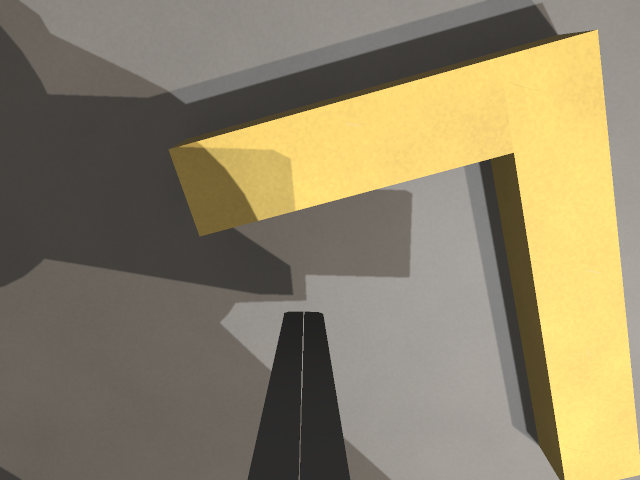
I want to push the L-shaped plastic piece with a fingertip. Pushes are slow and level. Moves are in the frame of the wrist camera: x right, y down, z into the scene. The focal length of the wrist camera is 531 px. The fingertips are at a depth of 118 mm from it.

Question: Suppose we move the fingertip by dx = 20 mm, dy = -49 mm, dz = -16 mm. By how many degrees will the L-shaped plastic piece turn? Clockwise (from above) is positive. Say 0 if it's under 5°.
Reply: 23

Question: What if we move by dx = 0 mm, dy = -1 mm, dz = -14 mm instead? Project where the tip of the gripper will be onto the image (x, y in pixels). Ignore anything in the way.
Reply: [301, 324]
